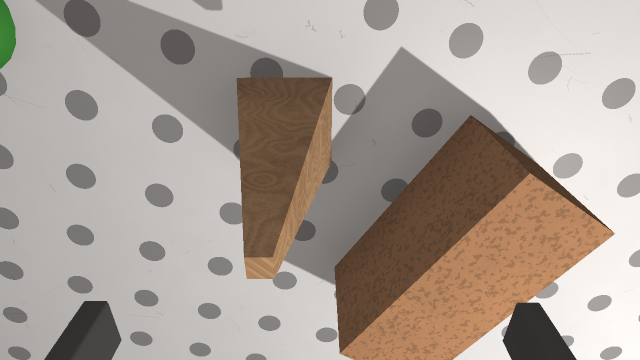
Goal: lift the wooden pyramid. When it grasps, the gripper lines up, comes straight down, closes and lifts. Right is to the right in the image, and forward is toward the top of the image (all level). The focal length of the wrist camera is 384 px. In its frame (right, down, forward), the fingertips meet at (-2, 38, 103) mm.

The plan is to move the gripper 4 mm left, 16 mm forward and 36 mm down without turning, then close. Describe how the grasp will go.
It's held firmly, and lifts cleanly.

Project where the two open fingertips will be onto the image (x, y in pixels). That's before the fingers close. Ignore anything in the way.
(140, 198) and (459, 200)

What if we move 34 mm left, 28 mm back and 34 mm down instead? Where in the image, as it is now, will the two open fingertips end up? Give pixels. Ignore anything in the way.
(85, 300) and (363, 301)

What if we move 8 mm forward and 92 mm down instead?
(201, 149) and (426, 151)

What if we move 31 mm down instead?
(158, 245) and (468, 246)

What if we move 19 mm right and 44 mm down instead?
(222, 223) and (507, 225)

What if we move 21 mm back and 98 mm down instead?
(213, 194) and (416, 195)

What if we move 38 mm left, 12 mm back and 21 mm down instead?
(39, 293) and (358, 294)

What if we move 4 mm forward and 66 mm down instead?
(186, 182) and (441, 184)

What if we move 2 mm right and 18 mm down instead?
(148, 272) and (488, 274)
